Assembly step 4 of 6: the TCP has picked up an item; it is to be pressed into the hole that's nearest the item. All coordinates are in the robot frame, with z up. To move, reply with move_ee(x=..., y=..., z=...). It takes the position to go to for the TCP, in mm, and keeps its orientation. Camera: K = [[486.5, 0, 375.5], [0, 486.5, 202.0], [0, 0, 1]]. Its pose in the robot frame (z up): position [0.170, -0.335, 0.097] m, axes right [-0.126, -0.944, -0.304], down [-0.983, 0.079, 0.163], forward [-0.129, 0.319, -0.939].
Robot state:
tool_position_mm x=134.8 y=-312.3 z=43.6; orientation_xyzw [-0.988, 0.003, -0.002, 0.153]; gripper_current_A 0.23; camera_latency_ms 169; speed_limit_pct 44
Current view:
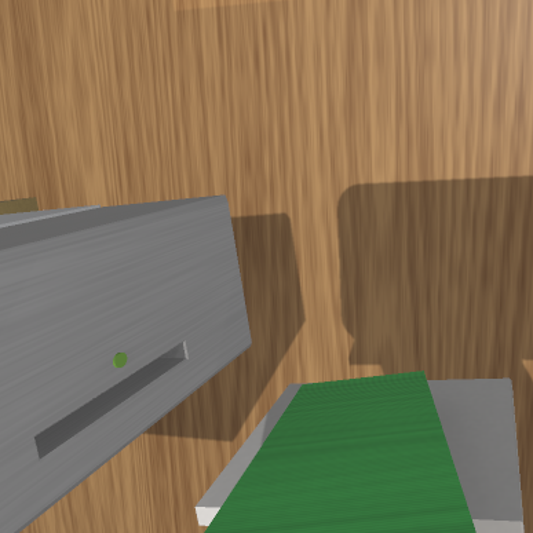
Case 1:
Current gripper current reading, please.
0.23 A
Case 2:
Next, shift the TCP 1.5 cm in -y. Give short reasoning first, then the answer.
Now at x=134.8 y=-312.3 z=43.6
Move by x=0.0 y=-15.0 z=0.0
x: 134.8 + 0.0 = 134.8
y: -312.3 - 15.0 = -327.3
z: 43.6 + 0.0 = 43.6
So: move_ee(x=134.8, y=-327.3, z=43.6)
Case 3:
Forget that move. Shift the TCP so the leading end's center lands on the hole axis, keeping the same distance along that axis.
move_ee(x=140.4, y=-312.3, z=43.1)
